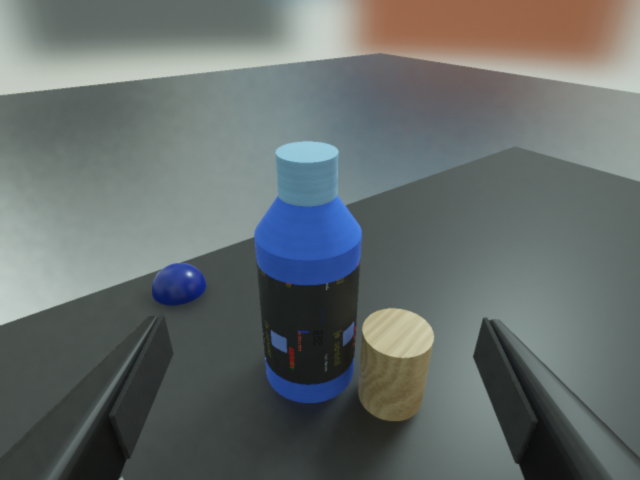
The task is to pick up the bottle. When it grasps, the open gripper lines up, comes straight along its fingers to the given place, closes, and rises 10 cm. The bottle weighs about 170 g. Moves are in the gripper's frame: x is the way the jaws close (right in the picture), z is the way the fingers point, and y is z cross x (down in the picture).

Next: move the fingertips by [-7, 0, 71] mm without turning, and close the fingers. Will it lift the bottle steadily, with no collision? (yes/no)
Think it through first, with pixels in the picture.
Open fingertips: [202, 229] and [417, 231]
Their height above the table: 99 mm
Way in: clear.
The fingers overlap it by 20 mm from their tips.
Width at the pads: 50 mm
Once gripped, the pads press on it about 15° from head-on.
Weight: about 170 g
Center of mass: [308, 291]
The pads can hold that.
Answer: yes

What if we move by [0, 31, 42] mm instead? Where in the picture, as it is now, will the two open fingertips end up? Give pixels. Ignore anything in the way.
[211, 320] and [436, 322]

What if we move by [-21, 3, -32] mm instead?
[55, 423] and [432, 428]
